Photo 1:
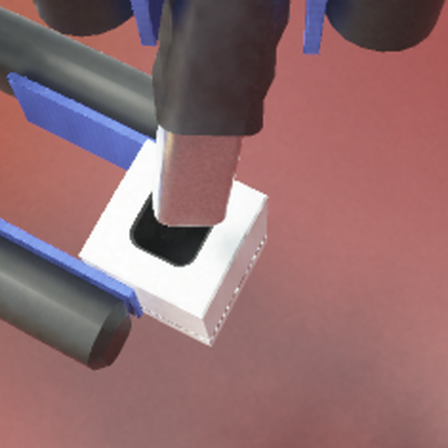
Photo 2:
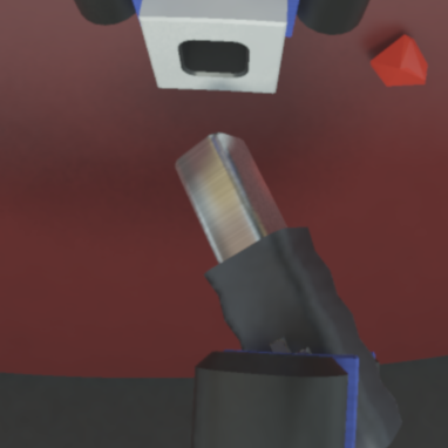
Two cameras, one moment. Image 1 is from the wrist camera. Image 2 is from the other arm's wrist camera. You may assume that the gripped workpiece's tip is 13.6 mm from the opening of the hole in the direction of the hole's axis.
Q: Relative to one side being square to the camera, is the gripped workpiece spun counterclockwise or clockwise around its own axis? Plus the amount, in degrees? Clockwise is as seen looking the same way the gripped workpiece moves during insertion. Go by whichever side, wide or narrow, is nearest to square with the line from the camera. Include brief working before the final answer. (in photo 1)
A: Across its leading end, its midline runs from (154, 201) to (221, 201)
Square to the camera, that would run from (154, 196) to (221, 206)
So it's rolled about 12° counterclockwise
=> Counterclockwise, 12 degrees

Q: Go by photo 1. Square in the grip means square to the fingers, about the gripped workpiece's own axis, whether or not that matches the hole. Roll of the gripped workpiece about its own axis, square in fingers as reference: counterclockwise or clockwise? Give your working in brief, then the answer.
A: Across its leading end, its midline runs from (154, 201) to (221, 201)
Square in the fingers, that would run from (154, 195) to (221, 206)
So it's rolled about 13° counterclockwise
=> Counterclockwise

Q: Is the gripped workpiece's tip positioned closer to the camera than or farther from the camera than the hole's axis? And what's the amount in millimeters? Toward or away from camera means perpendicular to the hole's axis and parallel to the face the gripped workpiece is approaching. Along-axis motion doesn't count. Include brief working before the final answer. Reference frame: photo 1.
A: Photo 1: leading end at (188, 201), hole at (172, 224)
Photo 2: leading end at (209, 151), hole at (214, 59)
Let g be the gap along the axis, d the offset away from photo 1's camera, and s the offset to the right in photo 1
s ≈ 2.7 mm
In photo 1 it looks 2.2 mm out along the axis: 0.33 g + 0.94 d - 0.03 s = 2.2
In photo 2 it looks 13.5 mm out along the axis: 0.85 g - 0.39 d + 0.35 s = 13.5
Solving: g = 13.7 mm, d = -2.4 mm
=> Closer, 2.4 mm

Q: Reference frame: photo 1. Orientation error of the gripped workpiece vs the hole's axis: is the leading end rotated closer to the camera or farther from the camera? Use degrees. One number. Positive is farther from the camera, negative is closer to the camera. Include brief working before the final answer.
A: Leading end at (188, 201)
20 mm back along its center line: (210, 70)
If it were straight, that would be at (172, 133)
The difference has a component of 61.7 px farther from the camera
At about 8.36 px/mm, that's 61.7 / 8.36 = 7.4 mm
Its tail end leans asin(7.4 / 20) = 22° that way, so its leading end points closer to the camera
=> -22

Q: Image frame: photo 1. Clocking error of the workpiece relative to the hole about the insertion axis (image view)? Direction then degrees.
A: CCW 34 deg

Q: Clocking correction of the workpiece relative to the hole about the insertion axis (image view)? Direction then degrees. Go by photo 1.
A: CW 34 deg

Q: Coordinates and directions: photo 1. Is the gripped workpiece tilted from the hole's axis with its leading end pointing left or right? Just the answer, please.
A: Left

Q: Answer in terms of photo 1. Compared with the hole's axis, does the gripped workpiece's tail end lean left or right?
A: Right

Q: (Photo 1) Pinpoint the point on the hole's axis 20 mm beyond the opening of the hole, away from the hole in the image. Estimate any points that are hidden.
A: (156, 170)

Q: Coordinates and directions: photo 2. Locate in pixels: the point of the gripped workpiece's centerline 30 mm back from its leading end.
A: (300, 340)

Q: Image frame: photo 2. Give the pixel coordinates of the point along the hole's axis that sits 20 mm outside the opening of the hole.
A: (203, 185)

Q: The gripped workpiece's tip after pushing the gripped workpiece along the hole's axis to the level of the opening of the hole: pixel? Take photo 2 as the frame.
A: (215, 71)

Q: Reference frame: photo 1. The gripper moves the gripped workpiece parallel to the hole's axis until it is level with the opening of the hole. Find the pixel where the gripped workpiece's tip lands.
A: (195, 234)
